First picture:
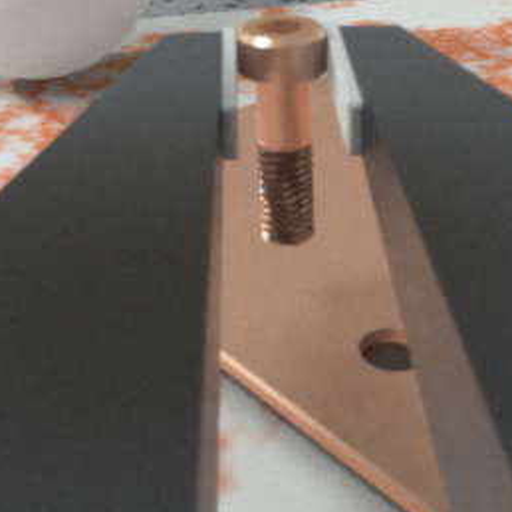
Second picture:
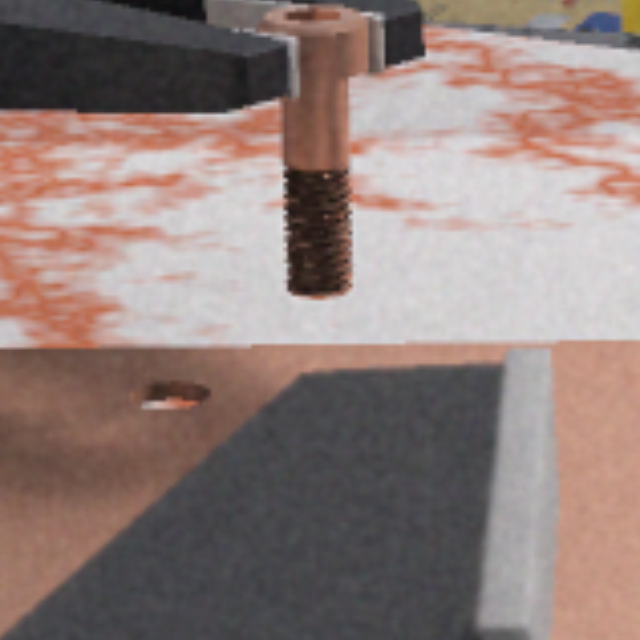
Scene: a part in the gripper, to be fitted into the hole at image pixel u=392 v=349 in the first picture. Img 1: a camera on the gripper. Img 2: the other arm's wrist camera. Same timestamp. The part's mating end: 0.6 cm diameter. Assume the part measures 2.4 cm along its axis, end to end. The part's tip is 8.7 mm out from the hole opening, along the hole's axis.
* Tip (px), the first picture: (287, 234)
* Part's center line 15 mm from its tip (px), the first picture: (283, 108)
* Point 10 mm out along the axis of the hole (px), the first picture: (393, 264)
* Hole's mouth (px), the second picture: (169, 395)
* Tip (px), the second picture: (319, 289)
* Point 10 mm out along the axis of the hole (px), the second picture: (164, 284)
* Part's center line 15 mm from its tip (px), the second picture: (315, 120)
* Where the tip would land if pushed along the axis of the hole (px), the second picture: (322, 385)
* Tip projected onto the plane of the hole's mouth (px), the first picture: (290, 302)

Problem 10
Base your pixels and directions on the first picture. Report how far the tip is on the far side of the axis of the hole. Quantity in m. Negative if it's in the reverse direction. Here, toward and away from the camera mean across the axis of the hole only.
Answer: 0.008

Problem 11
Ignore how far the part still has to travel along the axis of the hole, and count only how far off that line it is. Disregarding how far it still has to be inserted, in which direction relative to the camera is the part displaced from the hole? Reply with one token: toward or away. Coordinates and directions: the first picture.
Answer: away

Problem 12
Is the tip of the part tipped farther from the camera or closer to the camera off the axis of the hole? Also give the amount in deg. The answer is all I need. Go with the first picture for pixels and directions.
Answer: 0°

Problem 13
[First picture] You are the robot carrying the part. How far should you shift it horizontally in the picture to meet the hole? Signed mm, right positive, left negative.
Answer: +11 mm

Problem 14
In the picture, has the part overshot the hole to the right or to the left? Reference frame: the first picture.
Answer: It has overshot to the left.
